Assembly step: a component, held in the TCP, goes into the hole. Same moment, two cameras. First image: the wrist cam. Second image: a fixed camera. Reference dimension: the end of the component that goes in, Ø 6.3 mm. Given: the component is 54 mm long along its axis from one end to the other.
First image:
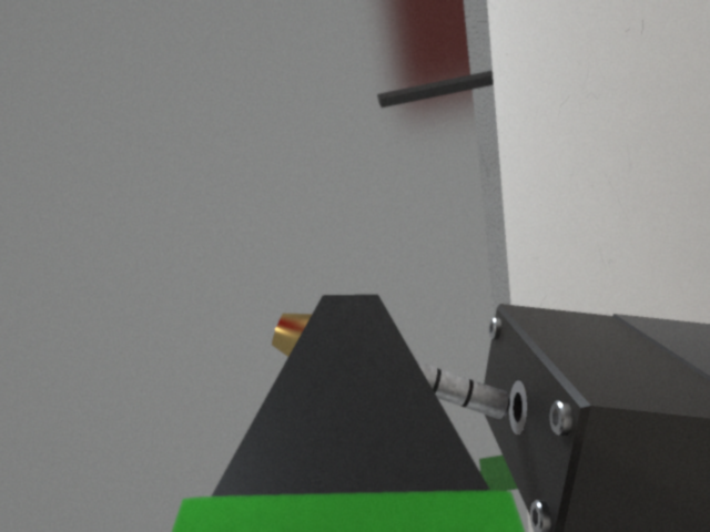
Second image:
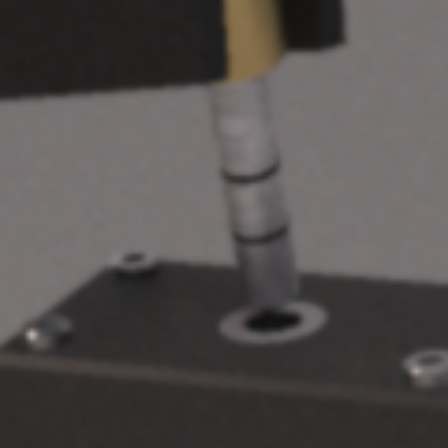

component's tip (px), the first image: x=506, y=406
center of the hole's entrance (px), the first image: x=517, y=407
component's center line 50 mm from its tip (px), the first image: x=295, y=334
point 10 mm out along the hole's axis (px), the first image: x=473, y=402
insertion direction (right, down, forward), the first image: [0.99, 0.11, 0.00]
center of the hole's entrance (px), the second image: x=273, y=322
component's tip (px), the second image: x=271, y=299
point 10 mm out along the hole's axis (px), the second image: x=264, y=234
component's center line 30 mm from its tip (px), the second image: x=231, y=54
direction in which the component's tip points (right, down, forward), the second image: [0.16, 0.69, 0.71]
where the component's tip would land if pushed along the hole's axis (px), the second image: x=274, y=321
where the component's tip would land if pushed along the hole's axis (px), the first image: x=517, y=407
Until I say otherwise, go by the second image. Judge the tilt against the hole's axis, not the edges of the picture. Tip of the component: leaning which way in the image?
Right
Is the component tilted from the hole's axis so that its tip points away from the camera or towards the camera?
away
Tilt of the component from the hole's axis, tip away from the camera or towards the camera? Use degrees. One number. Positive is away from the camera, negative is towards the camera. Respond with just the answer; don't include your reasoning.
+12
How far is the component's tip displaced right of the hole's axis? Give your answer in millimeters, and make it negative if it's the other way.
0
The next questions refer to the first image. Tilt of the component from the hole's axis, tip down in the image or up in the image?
down
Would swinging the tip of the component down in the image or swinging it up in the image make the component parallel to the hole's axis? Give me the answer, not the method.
up
